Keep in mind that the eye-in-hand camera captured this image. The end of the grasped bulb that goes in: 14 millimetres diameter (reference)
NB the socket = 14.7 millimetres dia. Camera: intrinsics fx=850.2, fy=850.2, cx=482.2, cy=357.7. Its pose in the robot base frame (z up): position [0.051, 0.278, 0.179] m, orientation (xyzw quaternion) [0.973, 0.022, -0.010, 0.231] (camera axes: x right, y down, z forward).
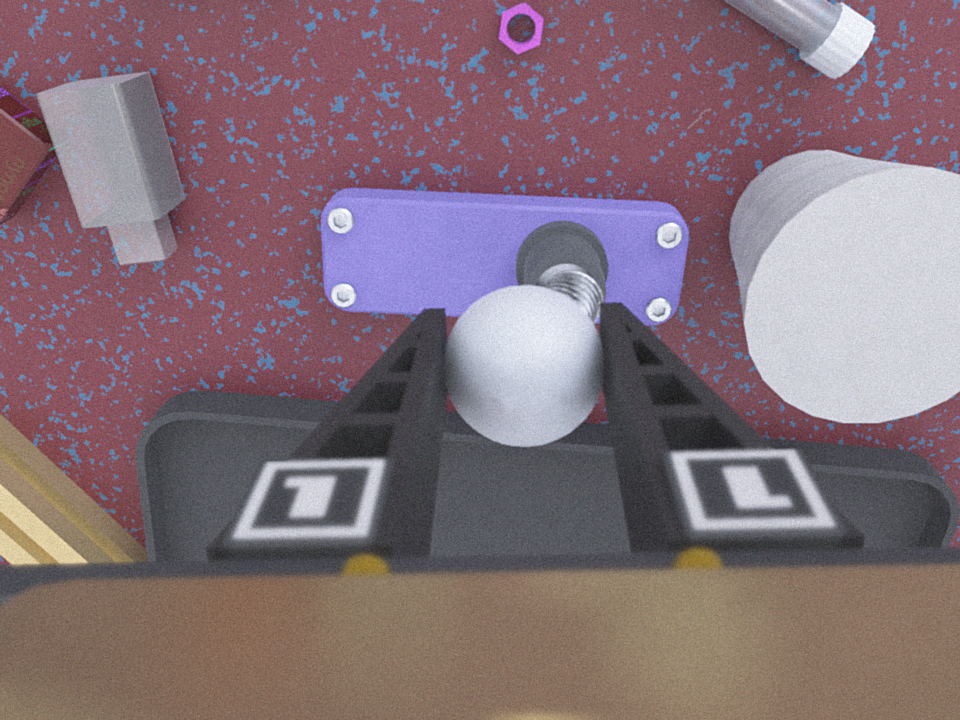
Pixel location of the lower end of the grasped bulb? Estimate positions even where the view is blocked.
(574, 297)
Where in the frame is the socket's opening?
(565, 293)
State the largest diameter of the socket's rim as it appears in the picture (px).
62 px
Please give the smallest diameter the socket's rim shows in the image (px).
57 px
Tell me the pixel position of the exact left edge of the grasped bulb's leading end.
(546, 297)
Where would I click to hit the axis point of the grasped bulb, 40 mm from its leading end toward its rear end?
(508, 386)
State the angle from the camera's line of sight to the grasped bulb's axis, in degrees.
30 degrees
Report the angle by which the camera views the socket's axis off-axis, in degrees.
23 degrees
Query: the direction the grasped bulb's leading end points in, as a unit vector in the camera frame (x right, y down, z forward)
[0.39, -0.47, 0.79]
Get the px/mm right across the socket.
4.3
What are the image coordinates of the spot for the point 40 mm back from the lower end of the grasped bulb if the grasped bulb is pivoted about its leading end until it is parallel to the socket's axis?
(589, 383)
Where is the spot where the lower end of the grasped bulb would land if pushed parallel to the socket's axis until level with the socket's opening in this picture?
(571, 277)
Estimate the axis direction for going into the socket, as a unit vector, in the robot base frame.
[0.00, 0.00, -1.00]
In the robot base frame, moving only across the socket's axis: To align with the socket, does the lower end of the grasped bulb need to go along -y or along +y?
-y
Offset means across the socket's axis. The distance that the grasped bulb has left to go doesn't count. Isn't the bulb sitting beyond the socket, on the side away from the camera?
No
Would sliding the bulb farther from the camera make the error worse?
No
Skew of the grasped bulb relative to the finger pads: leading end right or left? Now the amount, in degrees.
Right, 21 degrees
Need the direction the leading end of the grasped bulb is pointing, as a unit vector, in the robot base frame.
[0.36, 0.07, -0.93]
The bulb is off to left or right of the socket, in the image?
Right
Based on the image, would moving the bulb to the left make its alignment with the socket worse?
No
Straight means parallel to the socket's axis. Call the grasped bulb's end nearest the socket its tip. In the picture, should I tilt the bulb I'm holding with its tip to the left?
Yes
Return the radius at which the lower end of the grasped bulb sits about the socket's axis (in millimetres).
4.2 mm
